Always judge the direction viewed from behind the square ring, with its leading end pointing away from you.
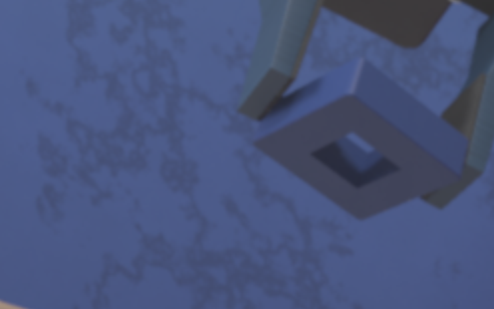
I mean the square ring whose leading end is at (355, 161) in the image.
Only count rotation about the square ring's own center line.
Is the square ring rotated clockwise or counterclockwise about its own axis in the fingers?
Counterclockwise

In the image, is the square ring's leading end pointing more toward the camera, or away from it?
Toward
